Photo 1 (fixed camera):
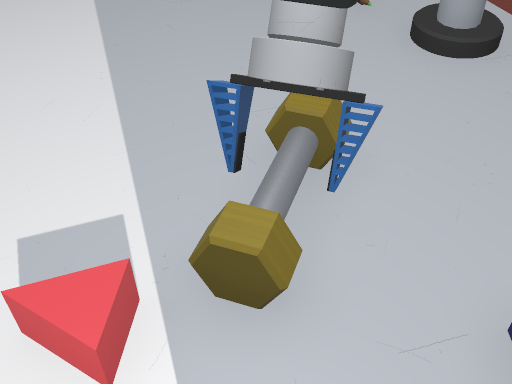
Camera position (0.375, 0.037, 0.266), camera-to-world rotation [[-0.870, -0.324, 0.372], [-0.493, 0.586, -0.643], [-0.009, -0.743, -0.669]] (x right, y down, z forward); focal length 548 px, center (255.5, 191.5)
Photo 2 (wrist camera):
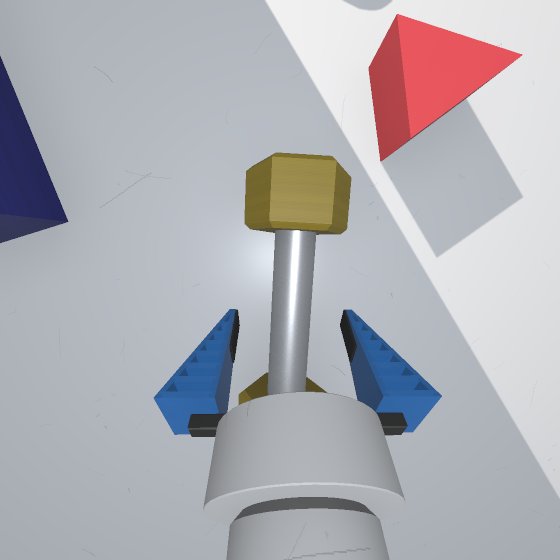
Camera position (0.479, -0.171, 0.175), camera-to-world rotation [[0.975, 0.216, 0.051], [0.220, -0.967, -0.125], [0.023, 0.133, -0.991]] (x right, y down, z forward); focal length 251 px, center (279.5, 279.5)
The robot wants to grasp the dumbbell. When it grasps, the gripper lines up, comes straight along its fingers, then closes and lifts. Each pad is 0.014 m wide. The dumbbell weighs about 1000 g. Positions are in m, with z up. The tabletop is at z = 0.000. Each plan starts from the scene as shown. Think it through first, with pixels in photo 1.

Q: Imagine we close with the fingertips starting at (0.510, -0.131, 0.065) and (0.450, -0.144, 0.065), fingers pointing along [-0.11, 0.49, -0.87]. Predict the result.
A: Open fingertips: (194, 205) and (306, 229)
Their height above the table: 0.065 m
Way in: clear.
Between the pads: nothing. They close 0.011 m short of it.
Answer: The fingers miss it, and close on air.

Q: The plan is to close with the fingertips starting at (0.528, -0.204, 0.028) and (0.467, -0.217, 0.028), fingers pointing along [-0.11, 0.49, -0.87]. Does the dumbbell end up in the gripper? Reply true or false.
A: Open fingertips: (238, 171) and (328, 189)
Their height above the table: 0.028 m
Way in: clear.
The fingers overlap it by 0.015 m from their tips.
Width at the pads: 0.023 m
Once gripped, the pads press on it head-on.
Weight: about 1000 g
Center of mass: (281, 182)
The pads can hold that.
Answer: true
